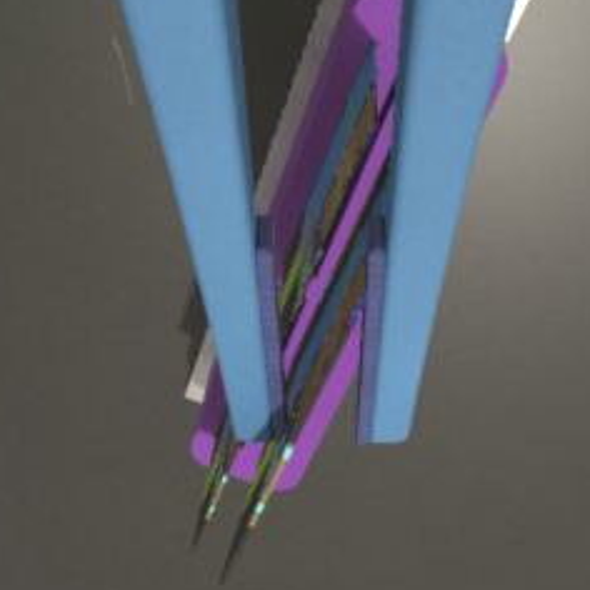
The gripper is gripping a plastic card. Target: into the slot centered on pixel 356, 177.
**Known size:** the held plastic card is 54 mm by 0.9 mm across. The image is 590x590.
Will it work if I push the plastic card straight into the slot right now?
Not yet. Tilt the plastic card's rear end 4° right and 6° to the far side, pivoting on its tip. Move the plastic card 2.8 mm right and 6.5 mm to the near side. Then slide it straight in.

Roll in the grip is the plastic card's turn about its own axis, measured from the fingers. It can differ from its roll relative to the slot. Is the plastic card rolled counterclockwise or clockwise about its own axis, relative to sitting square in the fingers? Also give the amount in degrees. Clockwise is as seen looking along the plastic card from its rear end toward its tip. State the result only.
24° clockwise

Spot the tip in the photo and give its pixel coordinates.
(340, 257)

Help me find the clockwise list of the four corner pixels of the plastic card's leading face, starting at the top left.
(392, 141), (396, 143), (297, 355), (294, 353)

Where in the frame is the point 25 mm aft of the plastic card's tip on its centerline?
(328, 299)

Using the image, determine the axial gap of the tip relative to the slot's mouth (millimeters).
28.8

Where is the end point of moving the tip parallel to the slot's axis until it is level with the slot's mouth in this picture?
(343, 205)
